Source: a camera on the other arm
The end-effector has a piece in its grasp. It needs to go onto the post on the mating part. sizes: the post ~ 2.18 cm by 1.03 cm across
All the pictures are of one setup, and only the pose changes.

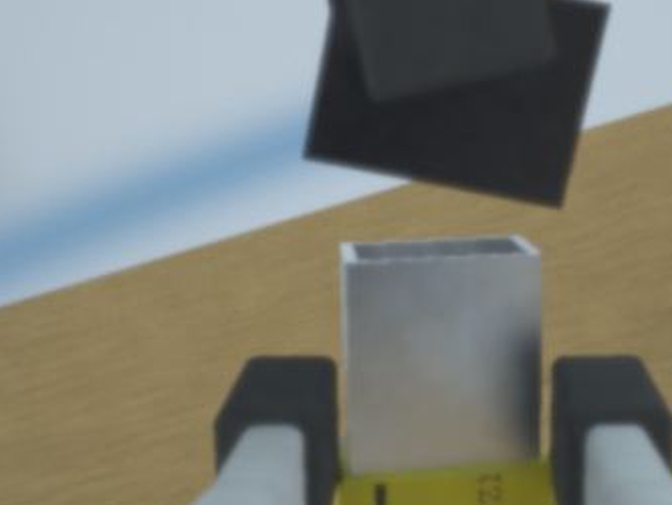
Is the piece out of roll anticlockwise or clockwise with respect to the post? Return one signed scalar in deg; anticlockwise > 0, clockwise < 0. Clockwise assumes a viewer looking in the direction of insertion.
-4
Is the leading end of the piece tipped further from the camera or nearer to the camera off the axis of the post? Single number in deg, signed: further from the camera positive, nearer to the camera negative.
3
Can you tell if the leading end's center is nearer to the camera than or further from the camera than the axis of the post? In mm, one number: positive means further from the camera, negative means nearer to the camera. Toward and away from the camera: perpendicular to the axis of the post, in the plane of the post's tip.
-6.2
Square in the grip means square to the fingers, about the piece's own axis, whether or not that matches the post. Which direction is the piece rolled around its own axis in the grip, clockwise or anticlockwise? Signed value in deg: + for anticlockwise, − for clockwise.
-3
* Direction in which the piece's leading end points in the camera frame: [-0.21, 0.96, 0.17]

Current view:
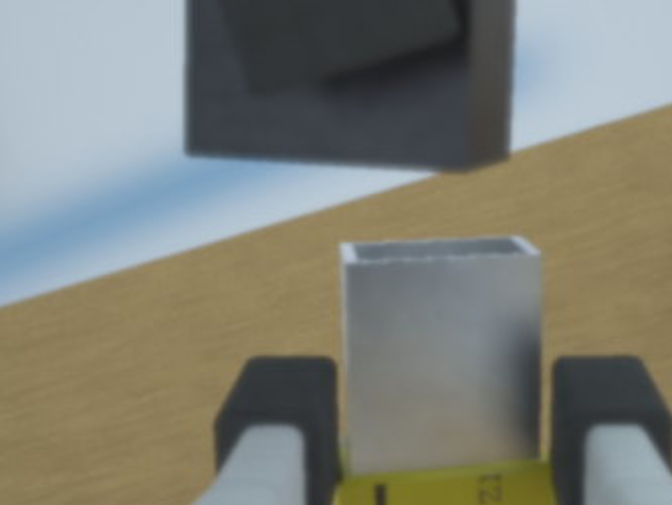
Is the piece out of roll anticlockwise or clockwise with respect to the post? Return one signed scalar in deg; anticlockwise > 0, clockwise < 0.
-27
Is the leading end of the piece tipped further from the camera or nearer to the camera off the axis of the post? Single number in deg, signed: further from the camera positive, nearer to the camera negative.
-2
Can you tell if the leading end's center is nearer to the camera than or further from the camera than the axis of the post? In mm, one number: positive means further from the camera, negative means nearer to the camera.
-18.5
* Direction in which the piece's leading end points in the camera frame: [-0.03, 0.99, 0.10]

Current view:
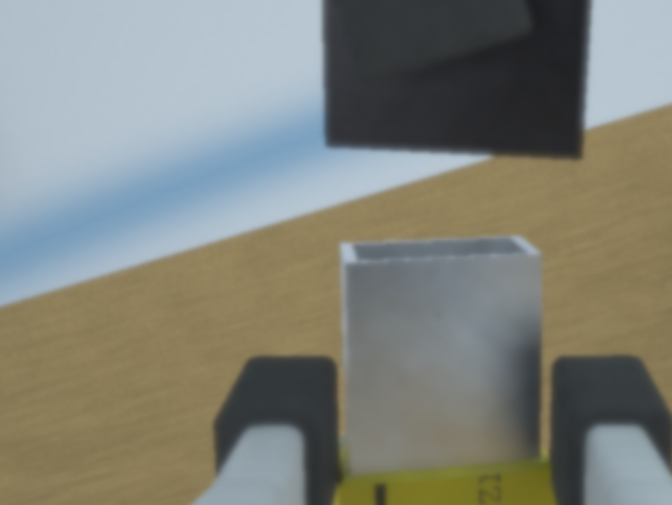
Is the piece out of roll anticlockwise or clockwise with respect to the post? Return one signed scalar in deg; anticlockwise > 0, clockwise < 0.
-17
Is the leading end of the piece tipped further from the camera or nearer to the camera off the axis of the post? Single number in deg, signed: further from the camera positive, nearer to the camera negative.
9
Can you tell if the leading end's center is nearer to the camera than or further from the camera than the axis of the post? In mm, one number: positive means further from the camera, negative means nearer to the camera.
-3.6
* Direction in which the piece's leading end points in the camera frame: [-0.02, 0.96, 0.28]

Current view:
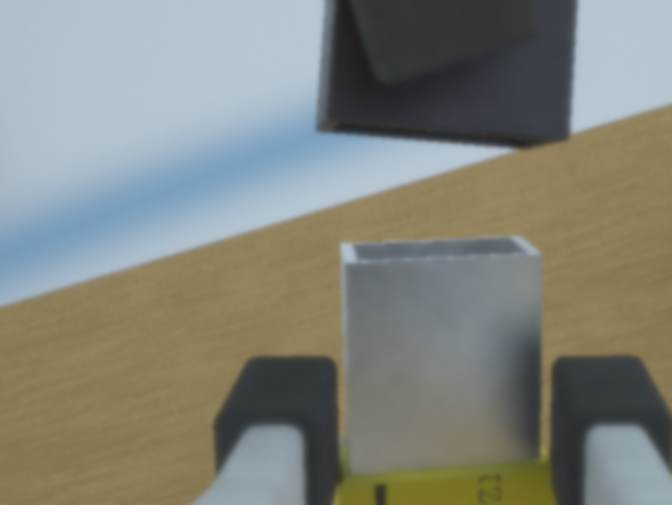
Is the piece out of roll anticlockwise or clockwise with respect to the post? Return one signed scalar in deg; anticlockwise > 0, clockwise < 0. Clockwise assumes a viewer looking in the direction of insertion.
2
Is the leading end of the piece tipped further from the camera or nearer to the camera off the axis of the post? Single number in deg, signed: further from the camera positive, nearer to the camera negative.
-11
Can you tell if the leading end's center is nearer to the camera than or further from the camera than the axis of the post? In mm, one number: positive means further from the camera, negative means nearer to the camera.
0.1
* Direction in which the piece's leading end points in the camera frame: [-0.07, 1.00, -0.06]

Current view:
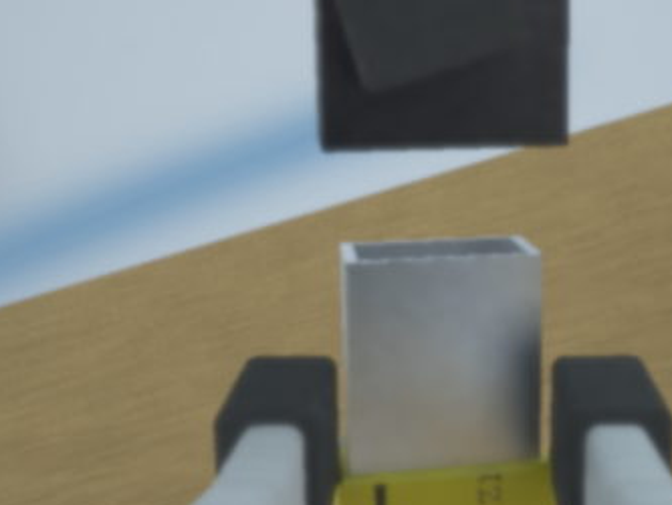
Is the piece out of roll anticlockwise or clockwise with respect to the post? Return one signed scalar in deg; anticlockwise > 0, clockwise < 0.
0
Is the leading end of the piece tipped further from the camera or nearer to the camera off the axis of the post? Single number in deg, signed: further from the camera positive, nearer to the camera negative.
0
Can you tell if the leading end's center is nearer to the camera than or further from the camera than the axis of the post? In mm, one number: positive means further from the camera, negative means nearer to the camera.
0.0
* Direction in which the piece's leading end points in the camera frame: [0.01, 0.99, 0.13]

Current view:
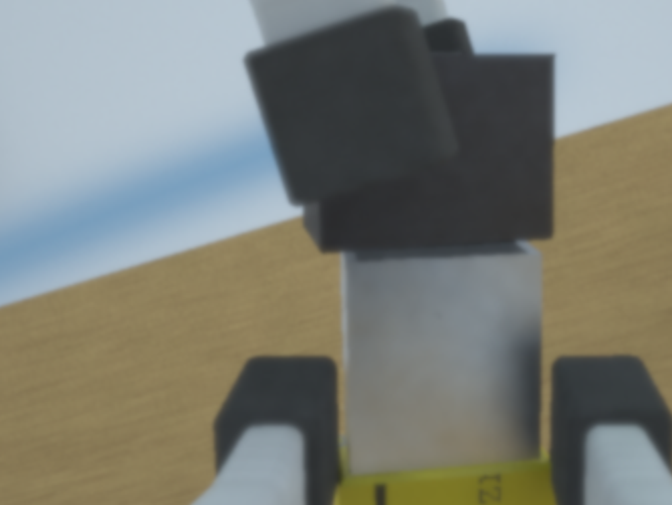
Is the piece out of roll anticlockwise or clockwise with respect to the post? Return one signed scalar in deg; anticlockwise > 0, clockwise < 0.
6
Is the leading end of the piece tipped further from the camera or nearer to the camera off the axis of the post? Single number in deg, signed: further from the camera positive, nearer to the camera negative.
0
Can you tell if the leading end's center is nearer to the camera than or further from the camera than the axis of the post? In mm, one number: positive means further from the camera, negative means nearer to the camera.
2.2
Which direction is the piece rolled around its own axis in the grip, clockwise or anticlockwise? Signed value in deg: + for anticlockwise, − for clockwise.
25
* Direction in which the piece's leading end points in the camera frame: [0.01, 0.99, 0.14]

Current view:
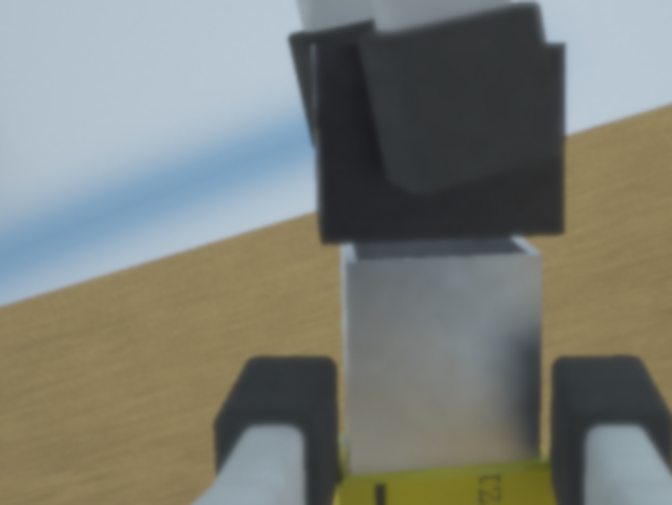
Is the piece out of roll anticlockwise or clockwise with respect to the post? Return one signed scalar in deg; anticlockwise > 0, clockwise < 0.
0
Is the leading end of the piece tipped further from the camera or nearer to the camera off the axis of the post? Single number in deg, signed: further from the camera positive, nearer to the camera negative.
0
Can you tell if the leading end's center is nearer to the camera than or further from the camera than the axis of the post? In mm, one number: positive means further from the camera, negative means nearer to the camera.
0.0
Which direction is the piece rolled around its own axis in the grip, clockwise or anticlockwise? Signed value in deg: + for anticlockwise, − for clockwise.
-14
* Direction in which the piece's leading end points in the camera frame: [0.01, 0.99, 0.13]
